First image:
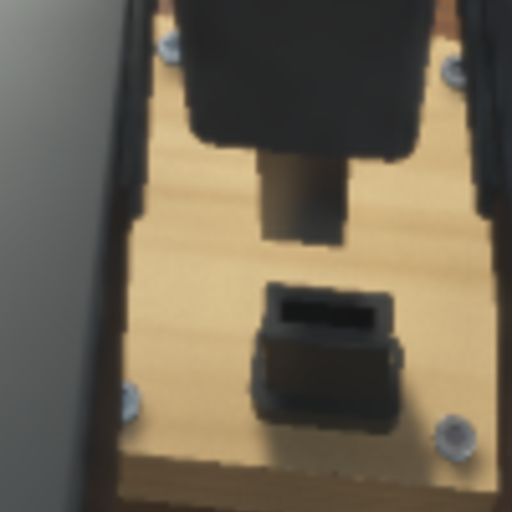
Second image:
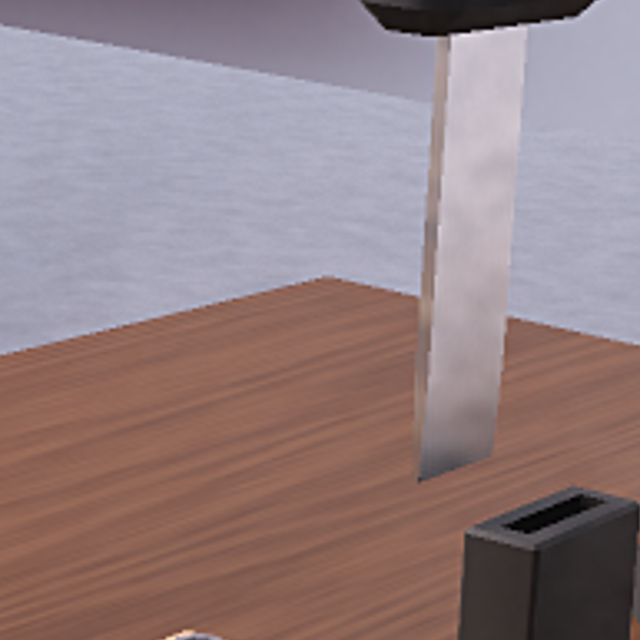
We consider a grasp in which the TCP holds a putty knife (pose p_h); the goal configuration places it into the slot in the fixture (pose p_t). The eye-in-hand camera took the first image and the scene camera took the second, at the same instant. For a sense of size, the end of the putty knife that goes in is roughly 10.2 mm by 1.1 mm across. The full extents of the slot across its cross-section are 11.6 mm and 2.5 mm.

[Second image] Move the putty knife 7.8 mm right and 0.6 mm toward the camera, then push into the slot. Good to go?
Yes. It's already straight, so go ahead.

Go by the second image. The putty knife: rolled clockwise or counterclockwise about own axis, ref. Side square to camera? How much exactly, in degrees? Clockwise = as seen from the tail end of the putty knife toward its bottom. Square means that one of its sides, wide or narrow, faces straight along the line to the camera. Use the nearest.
Clockwise, 31.9°
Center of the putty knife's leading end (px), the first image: [303, 242]
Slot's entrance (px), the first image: [327, 314]
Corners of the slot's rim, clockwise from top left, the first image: [280, 298], [377, 308], [376, 330], [278, 321]
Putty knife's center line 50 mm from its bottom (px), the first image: [303, 45]
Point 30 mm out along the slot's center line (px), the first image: [329, 216]
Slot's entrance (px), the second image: [555, 513]
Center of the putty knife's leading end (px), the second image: [452, 468]
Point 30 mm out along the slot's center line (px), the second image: [586, 113]
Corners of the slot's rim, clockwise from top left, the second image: [499, 527], [580, 494], [609, 501], [529, 534]
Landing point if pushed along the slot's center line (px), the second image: [450, 503]
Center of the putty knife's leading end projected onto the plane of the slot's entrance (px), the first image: [303, 250]

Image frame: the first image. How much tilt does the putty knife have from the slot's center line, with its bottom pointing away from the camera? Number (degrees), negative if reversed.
-0.1

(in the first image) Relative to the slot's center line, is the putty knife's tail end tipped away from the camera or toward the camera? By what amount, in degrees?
Away, 0.1°
